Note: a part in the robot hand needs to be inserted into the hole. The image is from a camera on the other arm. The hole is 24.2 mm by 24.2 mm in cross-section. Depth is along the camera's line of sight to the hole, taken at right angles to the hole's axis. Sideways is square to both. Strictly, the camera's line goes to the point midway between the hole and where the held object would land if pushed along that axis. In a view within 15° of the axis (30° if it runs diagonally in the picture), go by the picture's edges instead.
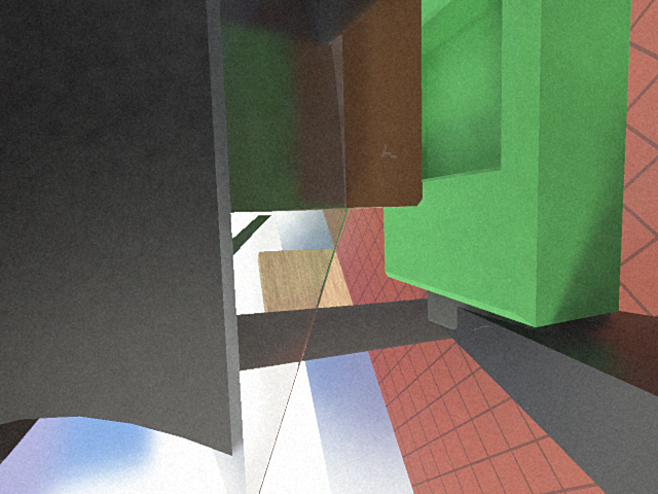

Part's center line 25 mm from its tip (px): [42, 52]

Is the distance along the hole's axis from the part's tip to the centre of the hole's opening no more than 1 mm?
No

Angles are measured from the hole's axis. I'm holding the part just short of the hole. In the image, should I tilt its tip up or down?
Up

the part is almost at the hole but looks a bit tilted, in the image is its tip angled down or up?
its tip is angled down.
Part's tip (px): [347, 100]
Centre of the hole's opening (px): [435, 96]

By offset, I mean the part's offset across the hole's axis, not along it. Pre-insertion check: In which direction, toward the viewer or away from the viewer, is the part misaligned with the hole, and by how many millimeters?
Toward the viewer, 12 mm

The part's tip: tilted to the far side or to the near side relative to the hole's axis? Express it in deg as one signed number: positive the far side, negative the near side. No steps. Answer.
10

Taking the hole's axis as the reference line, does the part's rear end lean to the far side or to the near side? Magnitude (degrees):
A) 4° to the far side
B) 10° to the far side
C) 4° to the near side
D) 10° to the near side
D

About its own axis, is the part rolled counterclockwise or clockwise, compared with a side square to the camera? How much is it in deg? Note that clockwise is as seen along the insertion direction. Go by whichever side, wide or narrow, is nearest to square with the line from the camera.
Counterclockwise, 20°
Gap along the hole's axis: 0.019 m
